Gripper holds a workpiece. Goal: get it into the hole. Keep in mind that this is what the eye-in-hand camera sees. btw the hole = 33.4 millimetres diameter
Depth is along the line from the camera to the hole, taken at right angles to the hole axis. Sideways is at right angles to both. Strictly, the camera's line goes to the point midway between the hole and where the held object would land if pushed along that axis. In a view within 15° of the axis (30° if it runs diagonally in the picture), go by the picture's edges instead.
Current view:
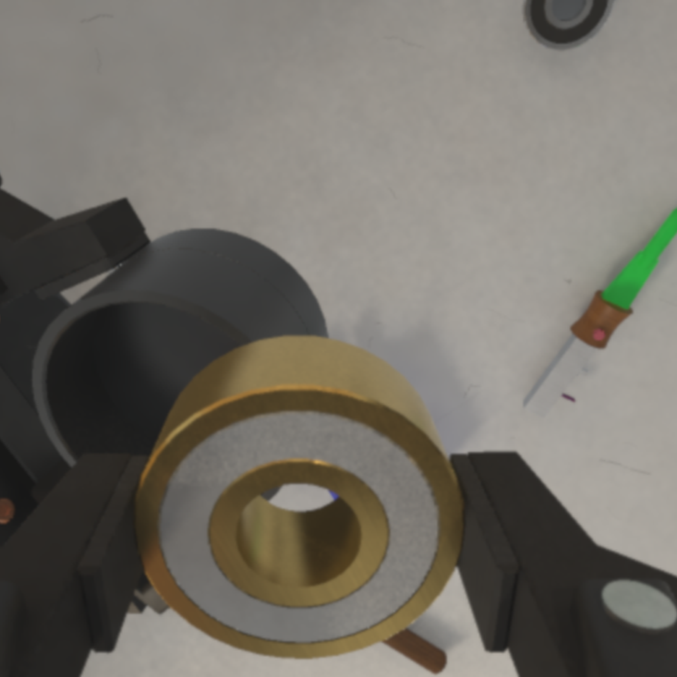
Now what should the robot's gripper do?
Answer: Swing the workpiece's back end 7° left and 12° to the far side, pivoting on its leading end. Move the workpiece 18 mm left and 9 mm to the far side. Then slide it straight in.
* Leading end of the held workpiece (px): [299, 466]
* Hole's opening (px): [161, 420]
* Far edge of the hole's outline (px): [128, 499]
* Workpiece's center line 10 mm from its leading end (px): [298, 516]
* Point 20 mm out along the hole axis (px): [88, 525]
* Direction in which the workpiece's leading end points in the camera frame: [0.01, -0.40, 0.92]
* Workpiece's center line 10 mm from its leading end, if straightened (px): [279, 525]
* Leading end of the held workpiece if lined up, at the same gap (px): [142, 447]
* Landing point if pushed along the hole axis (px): [309, 437]
